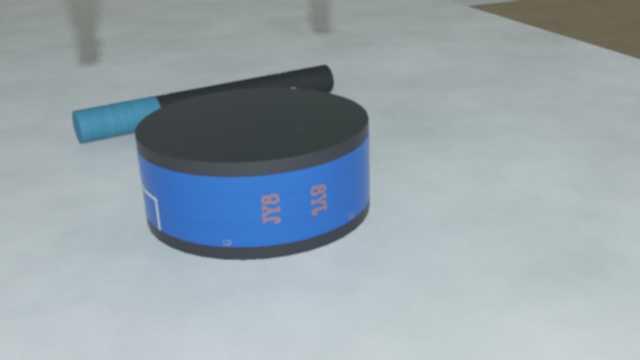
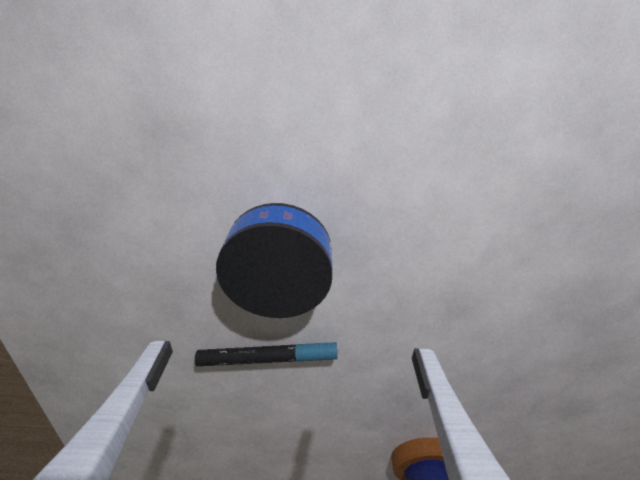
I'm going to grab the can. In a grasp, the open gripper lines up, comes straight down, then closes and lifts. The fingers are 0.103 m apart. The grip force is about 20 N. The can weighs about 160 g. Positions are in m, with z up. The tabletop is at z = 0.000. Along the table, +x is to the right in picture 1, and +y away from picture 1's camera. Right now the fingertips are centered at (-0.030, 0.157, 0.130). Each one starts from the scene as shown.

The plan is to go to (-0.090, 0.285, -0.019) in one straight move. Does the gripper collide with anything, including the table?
Yes

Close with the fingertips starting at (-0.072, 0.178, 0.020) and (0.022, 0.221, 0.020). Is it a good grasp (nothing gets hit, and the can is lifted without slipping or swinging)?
Yes

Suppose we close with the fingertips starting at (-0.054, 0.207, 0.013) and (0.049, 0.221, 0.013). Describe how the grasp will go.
A finger hits the can on the way in.

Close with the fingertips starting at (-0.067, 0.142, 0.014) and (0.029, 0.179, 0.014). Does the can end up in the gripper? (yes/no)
no

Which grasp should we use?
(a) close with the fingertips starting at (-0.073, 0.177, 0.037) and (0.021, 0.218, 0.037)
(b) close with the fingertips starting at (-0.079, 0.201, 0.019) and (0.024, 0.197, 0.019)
(b)

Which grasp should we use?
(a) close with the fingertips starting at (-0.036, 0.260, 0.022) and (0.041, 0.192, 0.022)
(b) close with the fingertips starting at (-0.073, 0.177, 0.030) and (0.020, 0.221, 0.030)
(b)
